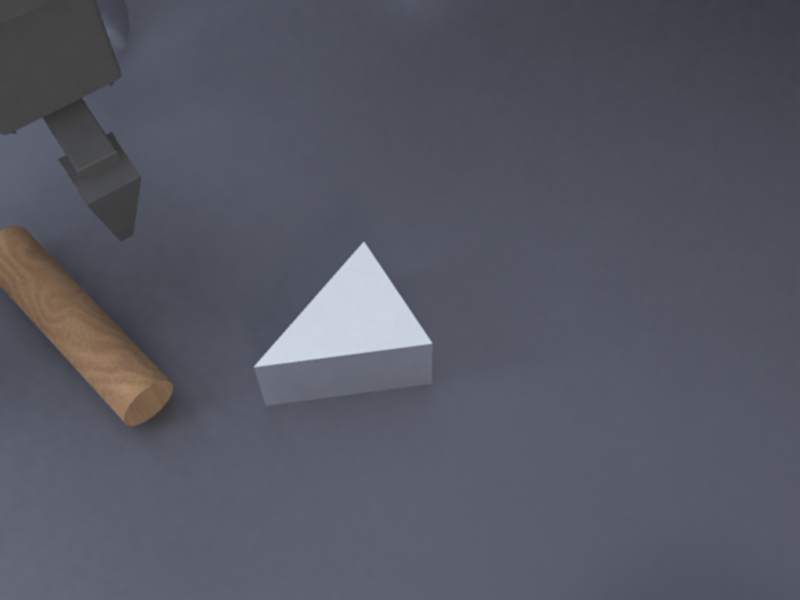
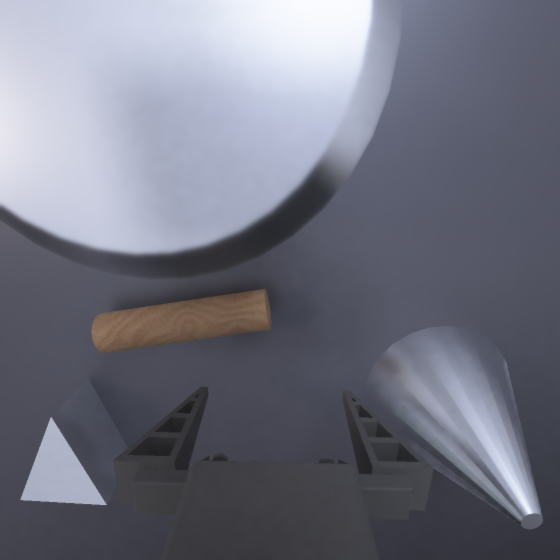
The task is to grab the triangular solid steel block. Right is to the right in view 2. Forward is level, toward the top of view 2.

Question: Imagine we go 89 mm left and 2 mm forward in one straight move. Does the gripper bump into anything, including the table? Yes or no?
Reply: No
